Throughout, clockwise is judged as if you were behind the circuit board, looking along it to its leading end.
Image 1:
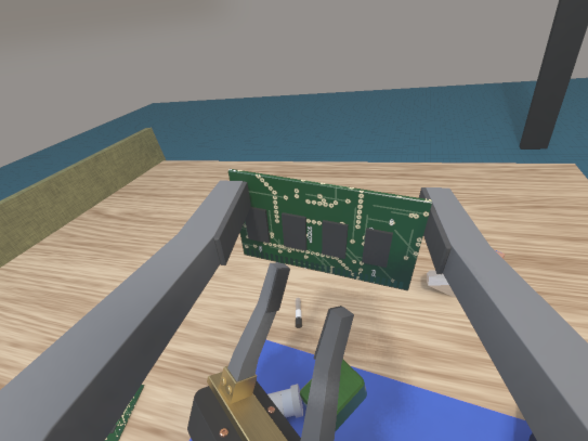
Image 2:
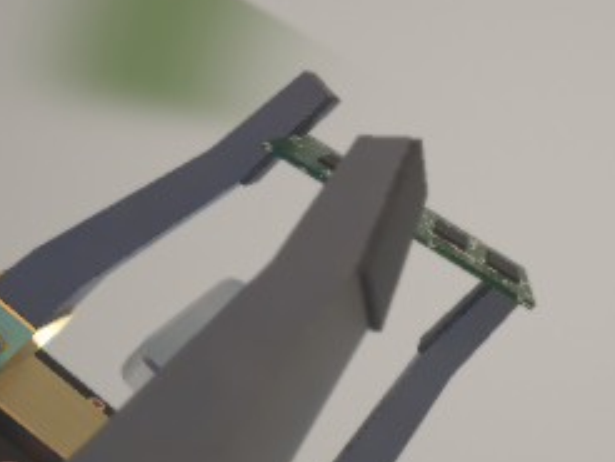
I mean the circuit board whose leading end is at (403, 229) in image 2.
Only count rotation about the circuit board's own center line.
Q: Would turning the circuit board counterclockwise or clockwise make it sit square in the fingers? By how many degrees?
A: 14° counterclockwise

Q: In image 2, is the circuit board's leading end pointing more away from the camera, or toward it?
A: toward
